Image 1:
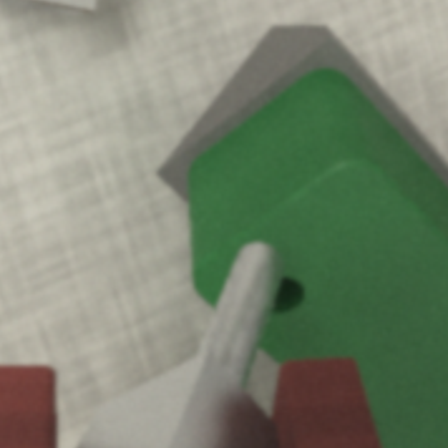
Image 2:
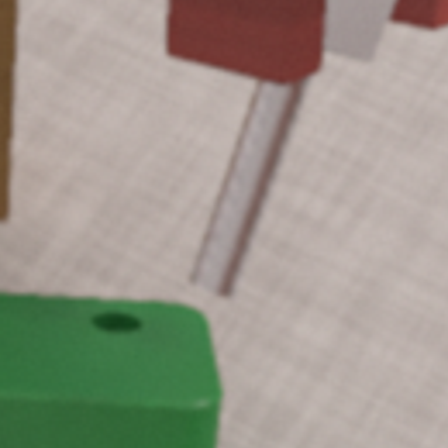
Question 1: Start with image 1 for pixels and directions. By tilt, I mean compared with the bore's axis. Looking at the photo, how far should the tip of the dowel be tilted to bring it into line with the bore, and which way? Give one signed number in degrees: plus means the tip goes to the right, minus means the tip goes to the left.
-15°
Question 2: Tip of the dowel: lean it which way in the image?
Left
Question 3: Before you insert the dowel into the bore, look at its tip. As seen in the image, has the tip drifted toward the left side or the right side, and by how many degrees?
The right side, 15 degrees
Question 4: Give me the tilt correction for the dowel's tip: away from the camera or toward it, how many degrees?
Toward the camera, 8°
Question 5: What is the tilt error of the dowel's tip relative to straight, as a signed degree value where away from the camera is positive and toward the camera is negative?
+8°
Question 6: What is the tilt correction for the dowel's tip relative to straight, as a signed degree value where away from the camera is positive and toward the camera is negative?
-8°
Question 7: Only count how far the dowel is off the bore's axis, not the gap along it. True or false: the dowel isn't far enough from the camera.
True
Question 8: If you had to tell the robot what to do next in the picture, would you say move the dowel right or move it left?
I'd say move it right.
